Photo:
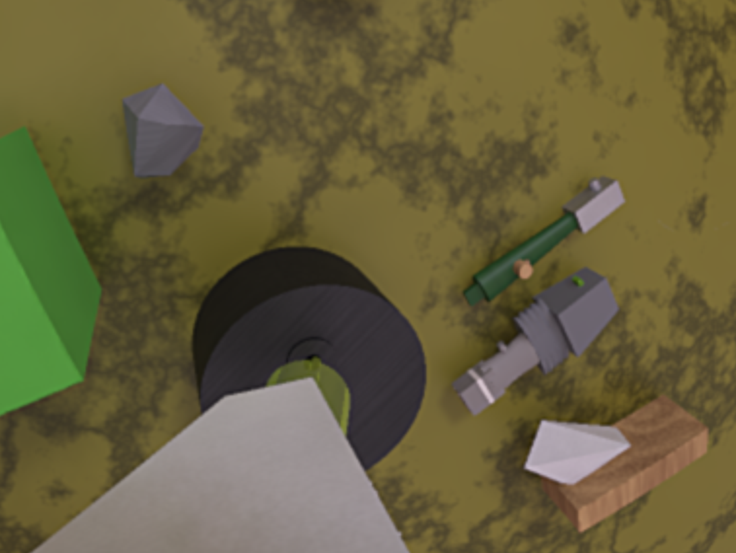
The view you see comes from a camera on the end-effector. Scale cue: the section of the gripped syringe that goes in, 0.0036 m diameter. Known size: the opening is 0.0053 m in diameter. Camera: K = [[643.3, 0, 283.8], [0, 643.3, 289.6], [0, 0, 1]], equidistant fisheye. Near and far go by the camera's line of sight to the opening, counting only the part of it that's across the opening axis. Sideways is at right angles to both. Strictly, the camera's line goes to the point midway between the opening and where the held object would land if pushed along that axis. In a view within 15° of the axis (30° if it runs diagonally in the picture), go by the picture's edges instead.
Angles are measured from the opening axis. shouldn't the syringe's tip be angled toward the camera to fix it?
yes

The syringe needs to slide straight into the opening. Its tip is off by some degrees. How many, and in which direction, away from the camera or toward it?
11 degrees, away from the camera.

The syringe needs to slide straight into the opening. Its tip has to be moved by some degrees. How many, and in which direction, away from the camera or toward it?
11 degrees, toward the camera.

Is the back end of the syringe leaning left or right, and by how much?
Left, 17°

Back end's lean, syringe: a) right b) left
b

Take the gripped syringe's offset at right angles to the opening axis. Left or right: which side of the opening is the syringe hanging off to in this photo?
right

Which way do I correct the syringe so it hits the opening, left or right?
left

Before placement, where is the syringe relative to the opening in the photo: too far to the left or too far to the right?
It's too far to the right.
